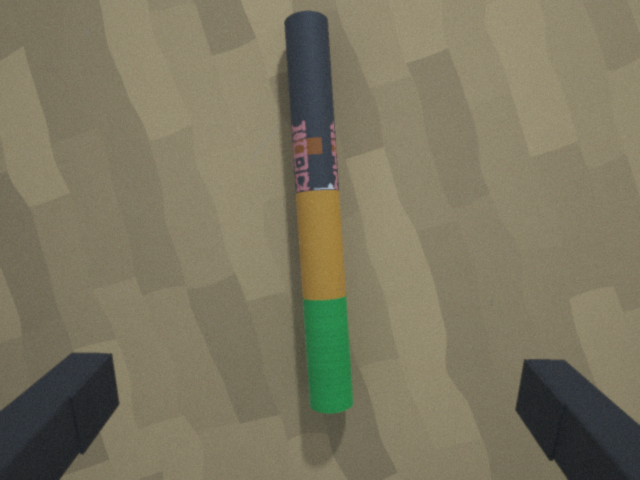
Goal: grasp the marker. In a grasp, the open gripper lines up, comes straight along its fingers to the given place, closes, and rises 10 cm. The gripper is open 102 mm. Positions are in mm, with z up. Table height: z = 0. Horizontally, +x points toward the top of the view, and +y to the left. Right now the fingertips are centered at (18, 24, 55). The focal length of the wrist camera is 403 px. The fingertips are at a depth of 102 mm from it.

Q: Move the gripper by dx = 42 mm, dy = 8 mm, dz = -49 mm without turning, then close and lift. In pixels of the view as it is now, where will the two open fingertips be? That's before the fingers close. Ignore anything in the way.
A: (161, 218) and (434, 222)

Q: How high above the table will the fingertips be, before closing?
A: 6 mm

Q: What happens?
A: It's held firmly, and lifts cleanly.
